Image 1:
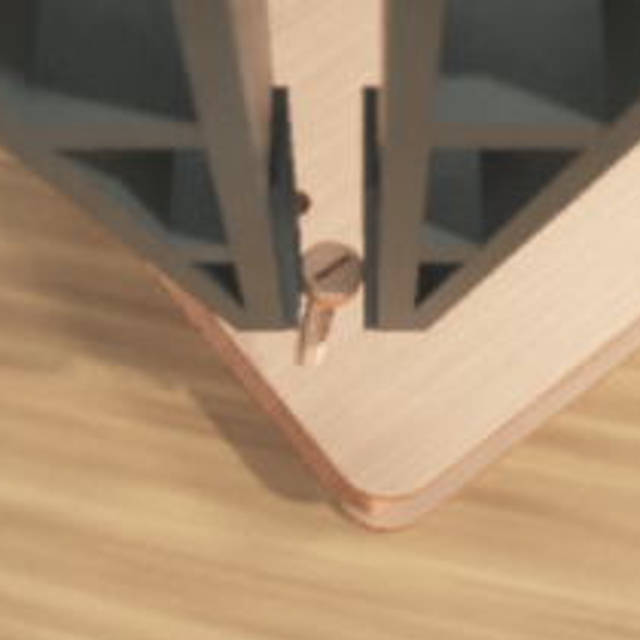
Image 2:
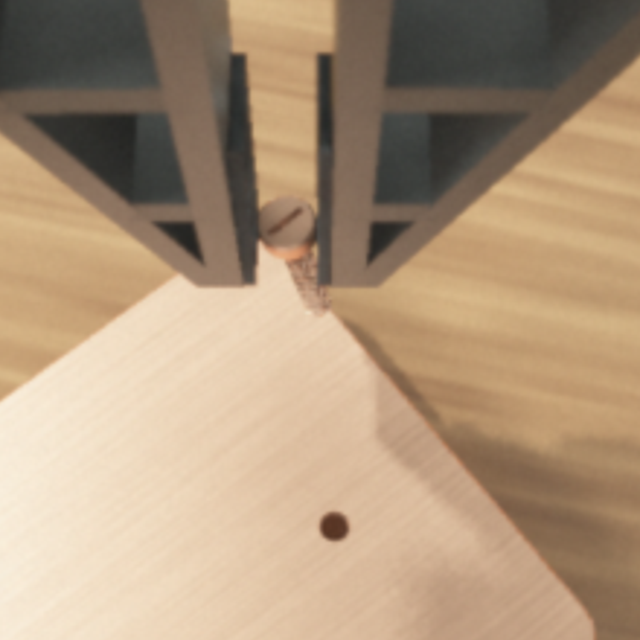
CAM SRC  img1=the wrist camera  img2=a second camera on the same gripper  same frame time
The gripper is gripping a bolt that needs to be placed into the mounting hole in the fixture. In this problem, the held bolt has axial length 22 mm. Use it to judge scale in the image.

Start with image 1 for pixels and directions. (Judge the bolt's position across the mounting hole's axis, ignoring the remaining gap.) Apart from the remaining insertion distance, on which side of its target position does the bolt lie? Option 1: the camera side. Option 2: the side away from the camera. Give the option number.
1
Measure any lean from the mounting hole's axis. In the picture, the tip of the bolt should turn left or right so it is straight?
right
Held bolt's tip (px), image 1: (306, 355)
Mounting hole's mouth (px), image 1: (296, 203)
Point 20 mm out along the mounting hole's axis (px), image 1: (289, 113)
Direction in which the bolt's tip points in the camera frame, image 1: [-0.14, 0.38, 0.91]
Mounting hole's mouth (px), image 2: (334, 526)
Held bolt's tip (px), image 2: (318, 304)
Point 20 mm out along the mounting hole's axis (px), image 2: (336, 480)
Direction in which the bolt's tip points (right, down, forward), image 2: [0.14, 0.38, 0.91]
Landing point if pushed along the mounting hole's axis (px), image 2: (318, 335)
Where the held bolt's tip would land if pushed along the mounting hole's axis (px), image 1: (309, 387)
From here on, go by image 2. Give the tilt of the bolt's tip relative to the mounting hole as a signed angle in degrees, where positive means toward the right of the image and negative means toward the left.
+8°
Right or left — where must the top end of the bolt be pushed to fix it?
It must be pushed to the right.
